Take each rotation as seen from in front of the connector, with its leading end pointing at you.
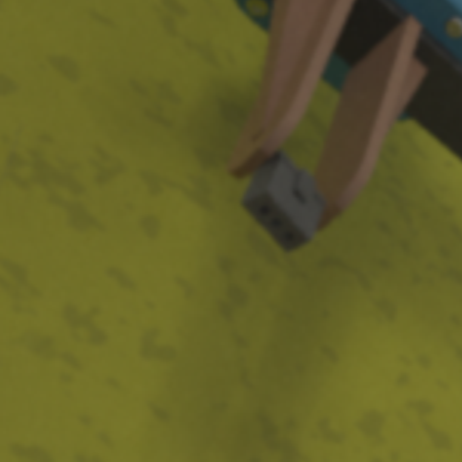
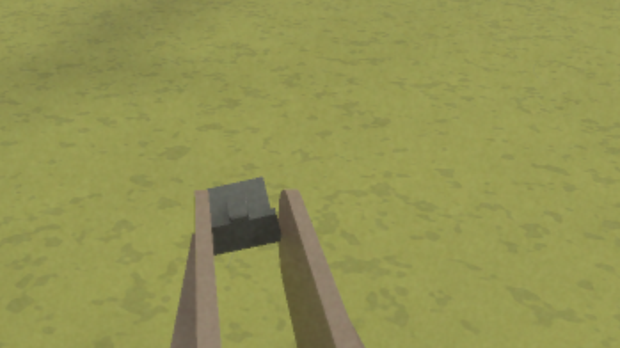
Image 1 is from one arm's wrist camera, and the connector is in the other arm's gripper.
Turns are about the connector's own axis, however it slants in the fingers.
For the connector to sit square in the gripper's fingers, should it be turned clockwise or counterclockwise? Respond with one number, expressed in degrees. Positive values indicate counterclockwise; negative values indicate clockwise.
14

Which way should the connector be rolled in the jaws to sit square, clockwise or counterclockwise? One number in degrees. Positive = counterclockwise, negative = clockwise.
14

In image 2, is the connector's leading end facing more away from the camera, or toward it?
away

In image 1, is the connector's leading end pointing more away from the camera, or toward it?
toward
